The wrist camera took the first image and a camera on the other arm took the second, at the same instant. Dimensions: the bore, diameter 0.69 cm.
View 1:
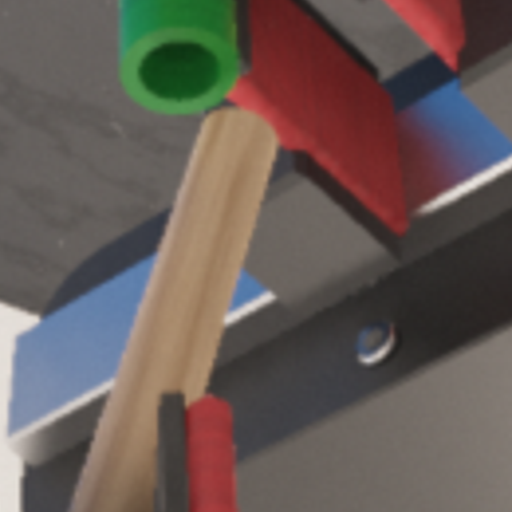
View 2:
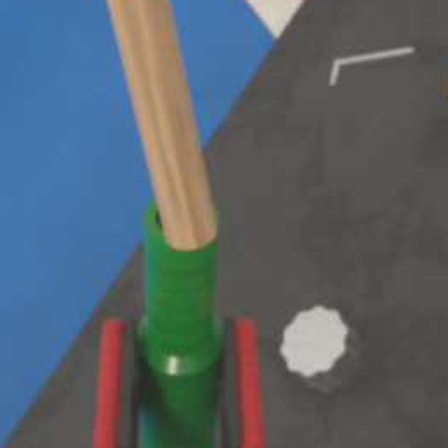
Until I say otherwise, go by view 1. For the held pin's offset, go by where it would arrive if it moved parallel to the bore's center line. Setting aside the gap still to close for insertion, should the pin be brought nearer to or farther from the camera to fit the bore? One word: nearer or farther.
nearer
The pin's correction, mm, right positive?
-5 mm
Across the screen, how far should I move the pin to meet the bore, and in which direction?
5 mm to the left
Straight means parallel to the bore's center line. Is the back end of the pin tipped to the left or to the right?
left
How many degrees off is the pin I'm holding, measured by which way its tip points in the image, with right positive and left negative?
16°
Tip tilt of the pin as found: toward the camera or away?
As found, the tip is tilted 2° away from the camera.
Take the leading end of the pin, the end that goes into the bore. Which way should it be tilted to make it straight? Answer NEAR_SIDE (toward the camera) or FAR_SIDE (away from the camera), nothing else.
NEAR_SIDE
